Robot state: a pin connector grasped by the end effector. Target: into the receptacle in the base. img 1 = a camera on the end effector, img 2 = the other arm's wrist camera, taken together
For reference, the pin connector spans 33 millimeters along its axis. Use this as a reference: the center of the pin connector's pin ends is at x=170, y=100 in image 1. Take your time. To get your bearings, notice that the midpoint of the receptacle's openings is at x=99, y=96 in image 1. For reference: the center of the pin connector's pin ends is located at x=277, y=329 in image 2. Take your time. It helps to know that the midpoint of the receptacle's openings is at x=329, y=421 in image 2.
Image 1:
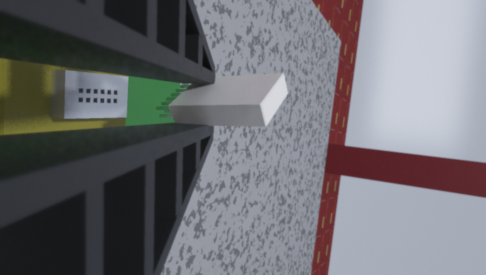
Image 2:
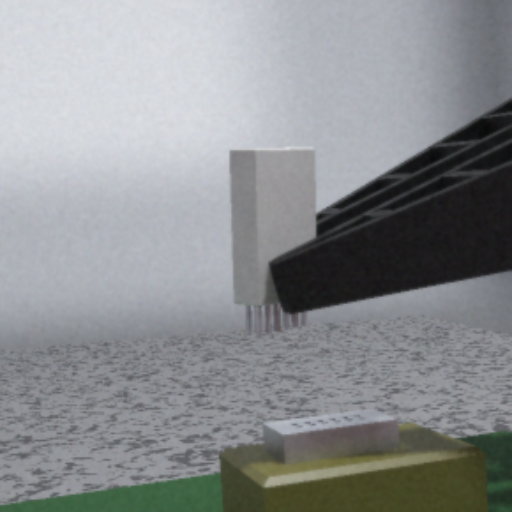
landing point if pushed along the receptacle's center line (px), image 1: x=122, y=96
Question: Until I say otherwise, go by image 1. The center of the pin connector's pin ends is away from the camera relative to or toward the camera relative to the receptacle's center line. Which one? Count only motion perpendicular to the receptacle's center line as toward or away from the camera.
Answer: away
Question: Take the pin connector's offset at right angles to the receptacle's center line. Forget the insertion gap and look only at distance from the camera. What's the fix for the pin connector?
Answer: Move it toward the camera.
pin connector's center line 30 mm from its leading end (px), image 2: x=273, y=163
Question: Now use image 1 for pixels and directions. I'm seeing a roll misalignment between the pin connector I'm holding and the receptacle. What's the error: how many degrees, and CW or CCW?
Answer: 30.8° CCW
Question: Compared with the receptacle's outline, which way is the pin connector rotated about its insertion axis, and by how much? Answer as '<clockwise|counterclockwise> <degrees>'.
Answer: counterclockwise 30.8
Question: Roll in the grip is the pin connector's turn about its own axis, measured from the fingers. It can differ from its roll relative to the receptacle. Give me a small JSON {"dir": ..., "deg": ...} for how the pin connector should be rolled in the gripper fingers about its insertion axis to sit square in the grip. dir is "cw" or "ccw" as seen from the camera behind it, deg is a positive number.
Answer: {"dir": "cw", "deg": 30.9}
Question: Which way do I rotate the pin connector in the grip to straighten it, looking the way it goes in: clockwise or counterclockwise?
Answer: clockwise
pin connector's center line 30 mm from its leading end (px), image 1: x=265, y=98
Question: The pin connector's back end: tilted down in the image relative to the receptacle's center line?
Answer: no
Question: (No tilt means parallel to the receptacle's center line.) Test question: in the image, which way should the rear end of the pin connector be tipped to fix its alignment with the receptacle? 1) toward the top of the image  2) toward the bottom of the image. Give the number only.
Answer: 2
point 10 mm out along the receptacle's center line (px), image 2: x=326, y=369
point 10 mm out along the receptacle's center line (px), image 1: x=125, y=98
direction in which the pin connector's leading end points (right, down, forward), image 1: [-0.88, -0.03, 0.47]
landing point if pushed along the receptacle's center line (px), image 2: x=283, y=427
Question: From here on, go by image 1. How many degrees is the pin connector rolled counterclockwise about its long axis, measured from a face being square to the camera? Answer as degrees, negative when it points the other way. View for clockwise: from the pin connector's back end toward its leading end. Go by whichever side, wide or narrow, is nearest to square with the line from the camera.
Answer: 28.7
